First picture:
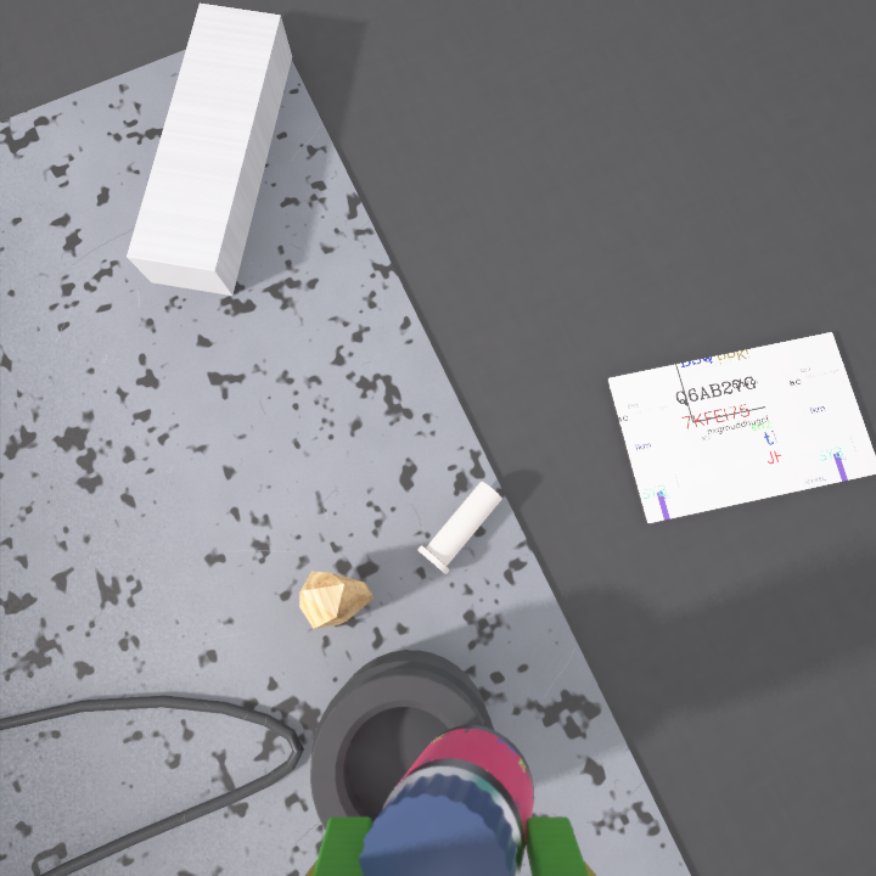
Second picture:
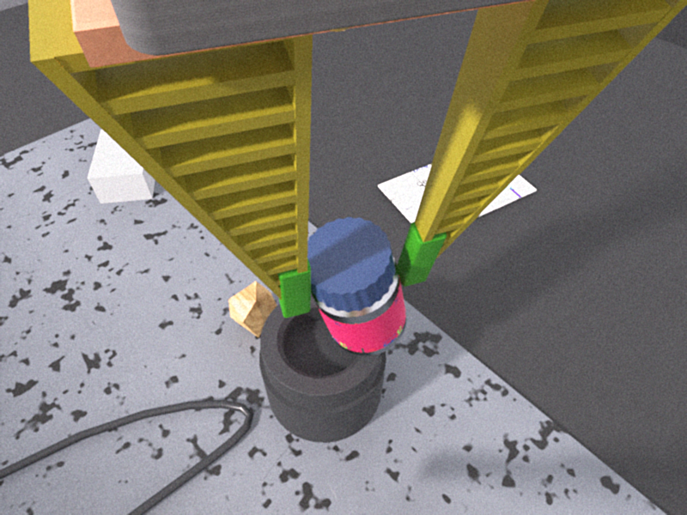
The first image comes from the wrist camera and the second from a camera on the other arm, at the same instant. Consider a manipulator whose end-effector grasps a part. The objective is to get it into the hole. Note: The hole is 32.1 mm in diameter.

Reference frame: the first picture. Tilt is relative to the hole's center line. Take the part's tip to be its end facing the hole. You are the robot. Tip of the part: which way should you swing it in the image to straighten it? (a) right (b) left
b

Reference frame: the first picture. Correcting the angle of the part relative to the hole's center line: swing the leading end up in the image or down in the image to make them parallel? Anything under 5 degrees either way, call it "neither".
neither

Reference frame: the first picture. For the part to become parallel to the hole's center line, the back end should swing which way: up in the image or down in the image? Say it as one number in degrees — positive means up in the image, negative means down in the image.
+2.7

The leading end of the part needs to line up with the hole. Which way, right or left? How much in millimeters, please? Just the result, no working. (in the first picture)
Left, 19 mm

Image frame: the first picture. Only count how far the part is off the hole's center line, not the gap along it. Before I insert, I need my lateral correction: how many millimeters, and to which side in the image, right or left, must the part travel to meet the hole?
19 mm, left

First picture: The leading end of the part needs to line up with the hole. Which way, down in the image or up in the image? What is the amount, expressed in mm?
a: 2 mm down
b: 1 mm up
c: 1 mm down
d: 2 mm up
d

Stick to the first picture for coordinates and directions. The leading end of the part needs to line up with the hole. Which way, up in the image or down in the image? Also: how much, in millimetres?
Up, 2 mm
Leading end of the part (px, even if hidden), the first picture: (475, 785)
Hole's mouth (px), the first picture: (402, 772)
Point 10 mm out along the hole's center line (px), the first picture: (400, 783)
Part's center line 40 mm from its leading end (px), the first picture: (443, 855)
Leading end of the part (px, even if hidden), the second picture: (368, 321)
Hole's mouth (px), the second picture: (321, 337)
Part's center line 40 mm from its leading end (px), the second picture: (350, 269)
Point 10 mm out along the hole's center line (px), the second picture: (321, 323)
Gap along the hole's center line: 5 mm
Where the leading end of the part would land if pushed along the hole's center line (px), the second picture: (367, 328)
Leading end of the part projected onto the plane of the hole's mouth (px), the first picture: (473, 779)

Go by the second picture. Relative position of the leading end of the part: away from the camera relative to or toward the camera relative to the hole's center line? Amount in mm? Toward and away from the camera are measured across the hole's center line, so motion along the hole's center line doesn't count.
Away, 4 mm

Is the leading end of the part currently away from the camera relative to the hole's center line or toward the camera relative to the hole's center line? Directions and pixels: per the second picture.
Away

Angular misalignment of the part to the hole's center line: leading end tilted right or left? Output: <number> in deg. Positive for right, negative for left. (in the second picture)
+10.8

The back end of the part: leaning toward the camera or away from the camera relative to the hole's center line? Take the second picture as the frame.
Toward
